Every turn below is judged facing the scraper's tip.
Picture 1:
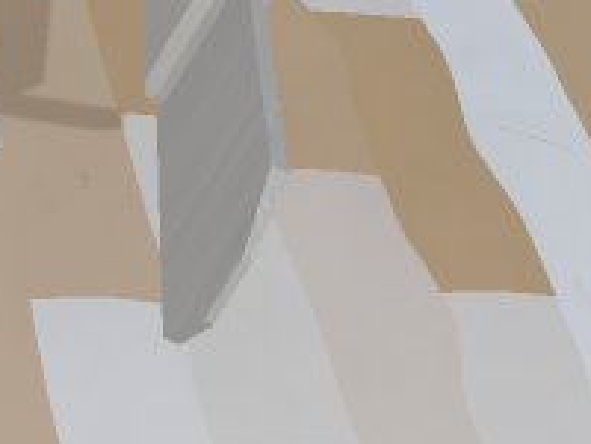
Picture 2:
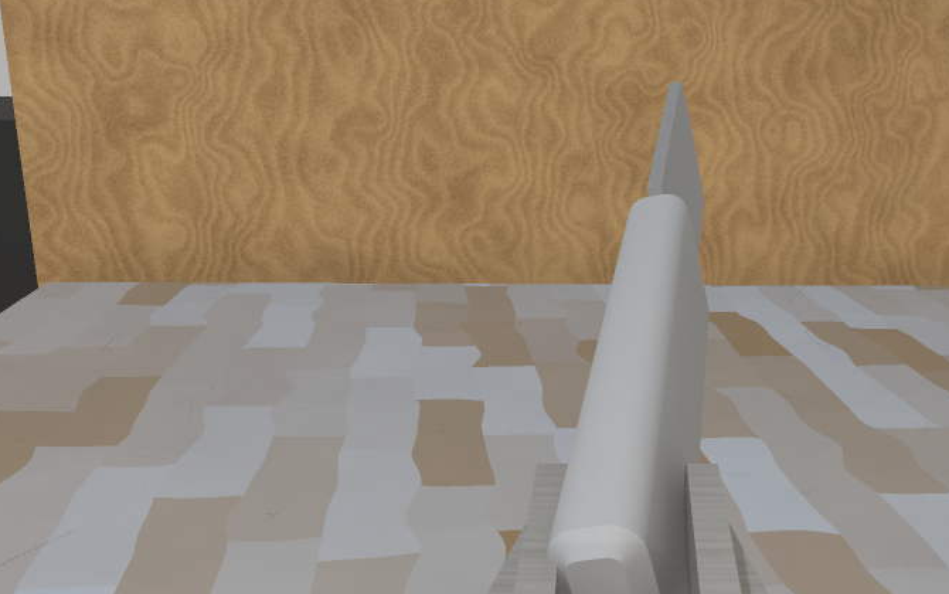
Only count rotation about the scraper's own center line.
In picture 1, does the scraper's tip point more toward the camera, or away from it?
toward

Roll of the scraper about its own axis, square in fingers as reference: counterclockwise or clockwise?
clockwise
